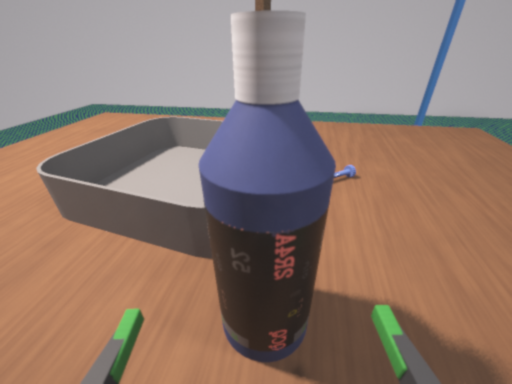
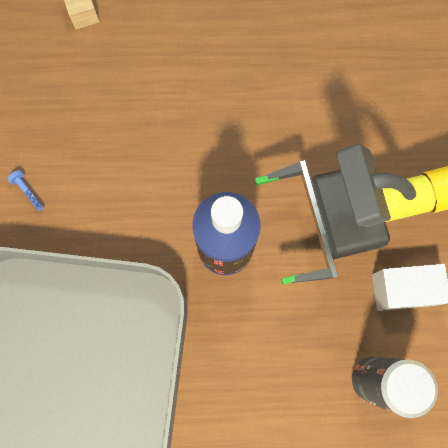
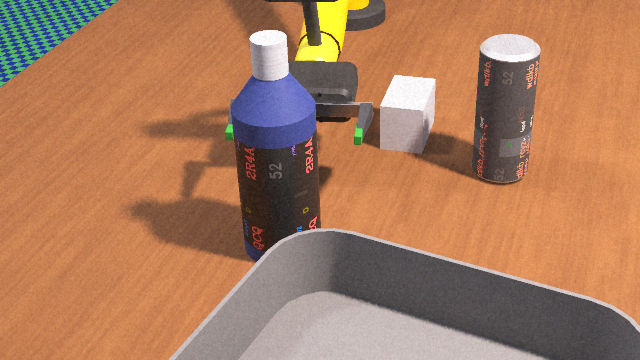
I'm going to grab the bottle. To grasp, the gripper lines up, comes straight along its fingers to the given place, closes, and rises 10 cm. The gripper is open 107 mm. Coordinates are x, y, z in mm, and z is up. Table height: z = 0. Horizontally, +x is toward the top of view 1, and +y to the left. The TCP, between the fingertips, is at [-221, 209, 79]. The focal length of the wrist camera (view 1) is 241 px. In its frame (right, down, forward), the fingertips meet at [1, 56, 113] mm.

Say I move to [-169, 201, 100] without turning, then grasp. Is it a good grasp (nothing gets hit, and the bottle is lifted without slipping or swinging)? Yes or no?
Yes

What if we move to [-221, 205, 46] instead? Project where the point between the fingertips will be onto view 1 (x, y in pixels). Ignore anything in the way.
[265, 348]

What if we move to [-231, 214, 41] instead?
[248, 374]

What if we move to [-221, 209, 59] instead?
[258, 334]

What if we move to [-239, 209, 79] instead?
[257, 353]
